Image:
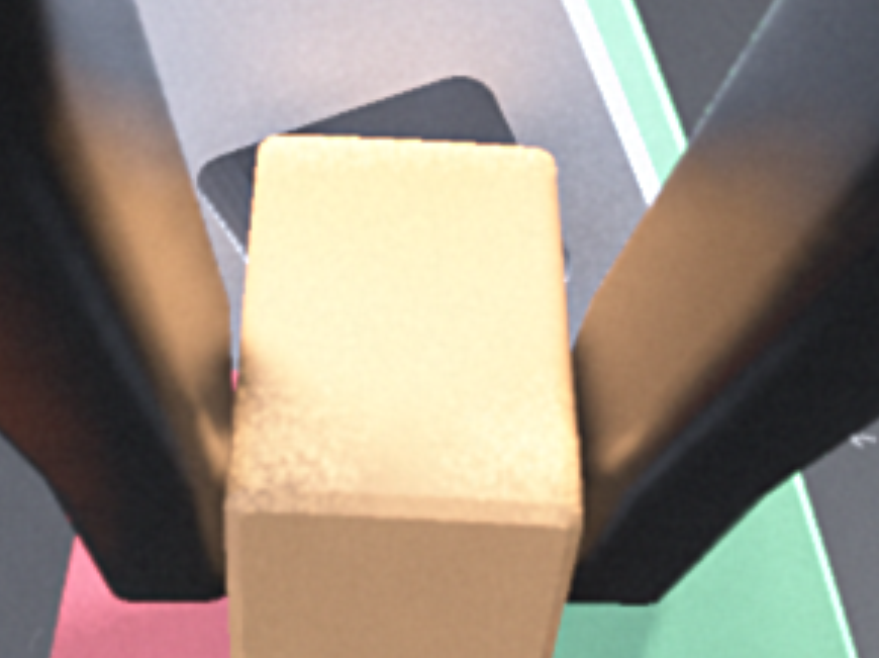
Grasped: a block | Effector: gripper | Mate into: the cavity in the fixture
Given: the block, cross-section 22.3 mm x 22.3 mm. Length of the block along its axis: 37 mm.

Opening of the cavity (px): (389, 225)
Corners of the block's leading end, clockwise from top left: (272, 137), (542, 151), (515, 339), (272, 327)
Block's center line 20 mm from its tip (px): (398, 426)
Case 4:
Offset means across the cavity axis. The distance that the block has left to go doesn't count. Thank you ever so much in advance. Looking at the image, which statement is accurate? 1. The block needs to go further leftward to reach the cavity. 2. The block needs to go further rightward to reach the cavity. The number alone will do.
1
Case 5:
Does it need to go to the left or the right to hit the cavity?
left
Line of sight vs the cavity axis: 42°
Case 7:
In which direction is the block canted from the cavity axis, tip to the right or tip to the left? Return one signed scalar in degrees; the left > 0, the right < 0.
-3
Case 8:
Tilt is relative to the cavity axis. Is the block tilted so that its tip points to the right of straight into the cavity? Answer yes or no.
yes
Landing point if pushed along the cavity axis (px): (399, 221)
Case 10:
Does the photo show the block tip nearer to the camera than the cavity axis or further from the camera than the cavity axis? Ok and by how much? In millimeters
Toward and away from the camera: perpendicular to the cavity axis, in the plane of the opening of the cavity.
0.4 mm nearer
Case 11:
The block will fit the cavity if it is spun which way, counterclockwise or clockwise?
counterclockwise
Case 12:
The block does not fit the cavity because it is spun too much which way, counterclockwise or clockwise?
clockwise
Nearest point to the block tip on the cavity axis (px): (391, 246)
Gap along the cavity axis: 2.5 mm
